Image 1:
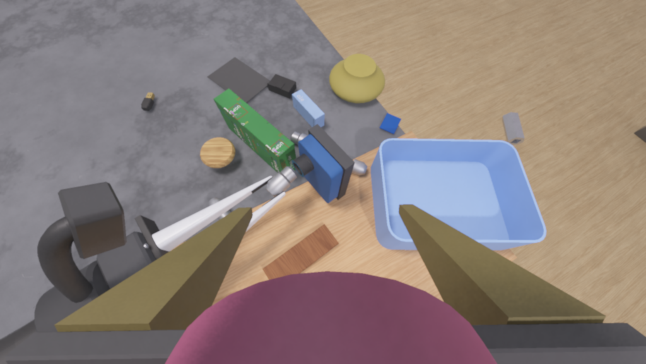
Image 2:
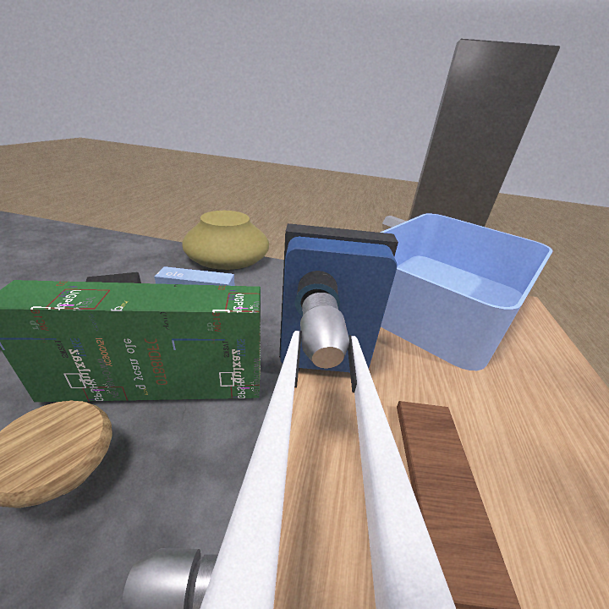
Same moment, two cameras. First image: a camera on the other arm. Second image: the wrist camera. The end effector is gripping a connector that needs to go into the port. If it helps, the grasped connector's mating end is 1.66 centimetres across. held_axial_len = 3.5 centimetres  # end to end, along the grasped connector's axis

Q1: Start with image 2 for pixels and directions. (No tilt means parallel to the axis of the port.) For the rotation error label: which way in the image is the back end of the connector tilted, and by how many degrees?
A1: Right, 6.3°
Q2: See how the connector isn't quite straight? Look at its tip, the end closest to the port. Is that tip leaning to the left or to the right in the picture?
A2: Left
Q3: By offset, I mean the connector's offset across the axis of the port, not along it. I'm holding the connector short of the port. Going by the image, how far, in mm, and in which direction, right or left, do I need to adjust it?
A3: 0.9 mm, left
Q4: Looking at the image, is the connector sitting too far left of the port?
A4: No
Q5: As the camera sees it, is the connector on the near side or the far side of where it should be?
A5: the near side
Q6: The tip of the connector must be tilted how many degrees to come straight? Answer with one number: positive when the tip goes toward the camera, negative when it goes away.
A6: -6.3°
